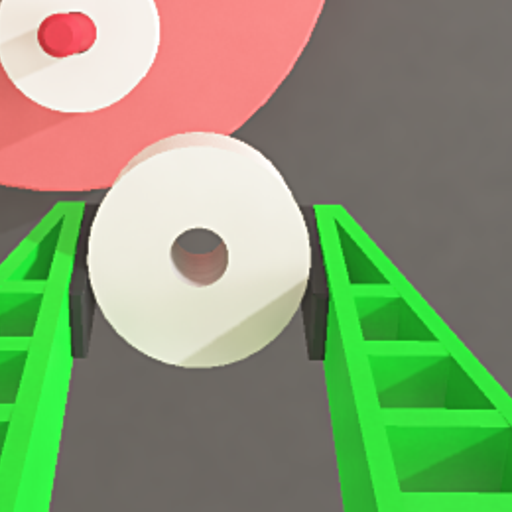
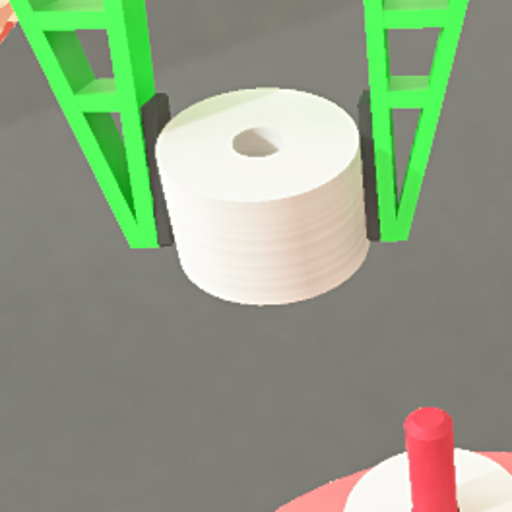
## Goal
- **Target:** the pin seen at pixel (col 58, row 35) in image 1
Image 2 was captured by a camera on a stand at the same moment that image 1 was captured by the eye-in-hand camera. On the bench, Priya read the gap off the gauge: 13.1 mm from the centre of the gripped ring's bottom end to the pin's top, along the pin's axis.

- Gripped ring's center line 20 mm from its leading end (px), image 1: (199, 254)
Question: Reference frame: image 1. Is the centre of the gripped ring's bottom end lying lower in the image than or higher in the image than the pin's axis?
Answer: Lower
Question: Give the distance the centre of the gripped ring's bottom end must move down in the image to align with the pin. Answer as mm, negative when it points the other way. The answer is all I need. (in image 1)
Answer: -32.1
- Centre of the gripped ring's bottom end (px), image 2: (276, 245)
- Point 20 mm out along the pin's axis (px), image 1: (40, 38)
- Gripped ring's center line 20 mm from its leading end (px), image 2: (260, 151)
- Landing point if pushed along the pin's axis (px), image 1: (199, 213)
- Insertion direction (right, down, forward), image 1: [0.00, -0.05, 1.00]
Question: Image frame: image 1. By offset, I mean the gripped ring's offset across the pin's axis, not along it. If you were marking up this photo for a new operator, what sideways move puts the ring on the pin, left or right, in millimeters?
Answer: Left, 25.3 mm
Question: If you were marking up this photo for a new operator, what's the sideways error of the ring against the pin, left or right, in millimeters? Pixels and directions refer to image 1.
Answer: Right, 25.3 mm
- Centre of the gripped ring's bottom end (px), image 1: (199, 228)
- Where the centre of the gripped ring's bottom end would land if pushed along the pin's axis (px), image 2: (285, 302)
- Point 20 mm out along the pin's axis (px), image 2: (421, 328)
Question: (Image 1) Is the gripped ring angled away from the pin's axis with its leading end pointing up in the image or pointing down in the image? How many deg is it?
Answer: Down, 1.2 deg
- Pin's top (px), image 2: (428, 417)
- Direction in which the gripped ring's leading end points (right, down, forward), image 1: [0.00, -0.03, 1.00]
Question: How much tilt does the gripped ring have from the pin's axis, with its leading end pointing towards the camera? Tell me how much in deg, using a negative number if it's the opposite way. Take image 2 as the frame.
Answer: -1.2
